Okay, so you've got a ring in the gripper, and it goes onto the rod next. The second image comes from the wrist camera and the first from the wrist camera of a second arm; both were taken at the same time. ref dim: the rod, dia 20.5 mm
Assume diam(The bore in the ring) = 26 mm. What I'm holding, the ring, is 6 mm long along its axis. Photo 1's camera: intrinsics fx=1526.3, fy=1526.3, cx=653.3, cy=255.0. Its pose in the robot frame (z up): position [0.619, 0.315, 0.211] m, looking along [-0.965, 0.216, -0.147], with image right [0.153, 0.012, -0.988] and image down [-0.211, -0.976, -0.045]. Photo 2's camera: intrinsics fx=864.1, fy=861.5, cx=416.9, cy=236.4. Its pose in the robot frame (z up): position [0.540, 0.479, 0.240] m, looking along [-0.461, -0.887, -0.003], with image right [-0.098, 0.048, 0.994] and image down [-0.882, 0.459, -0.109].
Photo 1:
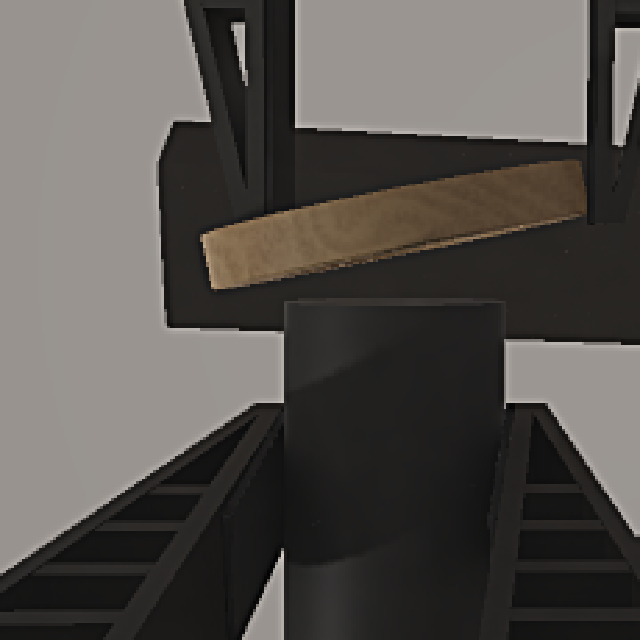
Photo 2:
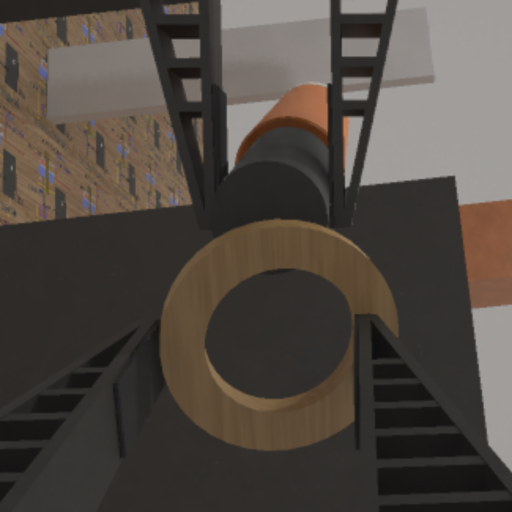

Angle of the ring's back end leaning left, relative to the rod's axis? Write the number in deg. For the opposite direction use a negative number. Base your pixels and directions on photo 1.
11.9
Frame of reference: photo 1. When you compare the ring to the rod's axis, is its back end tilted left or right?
Left
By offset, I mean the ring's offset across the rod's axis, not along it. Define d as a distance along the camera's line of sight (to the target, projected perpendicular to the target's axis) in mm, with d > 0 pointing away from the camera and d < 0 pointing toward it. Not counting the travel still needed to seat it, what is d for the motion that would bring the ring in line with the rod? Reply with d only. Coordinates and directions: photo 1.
-19
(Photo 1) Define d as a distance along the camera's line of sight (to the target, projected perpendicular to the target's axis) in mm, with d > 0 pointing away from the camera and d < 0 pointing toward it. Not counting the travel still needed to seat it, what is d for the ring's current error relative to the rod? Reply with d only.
19
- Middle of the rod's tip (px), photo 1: (395,301)
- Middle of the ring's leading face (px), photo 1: (405,251)
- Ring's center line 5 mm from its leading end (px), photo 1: (395,205)
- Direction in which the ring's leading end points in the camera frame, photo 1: [0.20, 0.98, 0.02]
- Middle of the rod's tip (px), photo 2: (268,218)
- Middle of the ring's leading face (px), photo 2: (279,330)
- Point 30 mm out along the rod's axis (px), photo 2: (247,266)
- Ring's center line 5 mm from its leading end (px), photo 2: (283,340)
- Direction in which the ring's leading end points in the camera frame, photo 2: [-0.27, -0.24, 0.93]
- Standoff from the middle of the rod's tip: 5 mm
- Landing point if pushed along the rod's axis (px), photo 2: (281,321)
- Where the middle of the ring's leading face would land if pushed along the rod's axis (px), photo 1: (405,294)
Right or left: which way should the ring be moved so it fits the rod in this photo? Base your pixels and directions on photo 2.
left
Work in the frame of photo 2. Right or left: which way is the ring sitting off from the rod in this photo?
right
